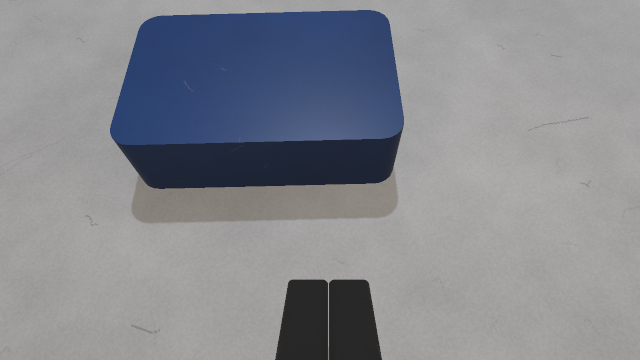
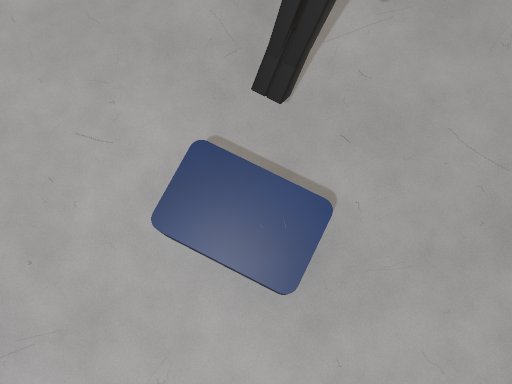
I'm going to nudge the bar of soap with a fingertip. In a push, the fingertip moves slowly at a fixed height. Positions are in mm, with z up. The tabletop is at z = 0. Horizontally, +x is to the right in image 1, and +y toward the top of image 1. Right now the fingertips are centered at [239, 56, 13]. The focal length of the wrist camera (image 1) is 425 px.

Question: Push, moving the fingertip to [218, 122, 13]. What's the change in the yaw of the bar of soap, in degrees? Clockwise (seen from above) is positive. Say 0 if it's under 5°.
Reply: 0
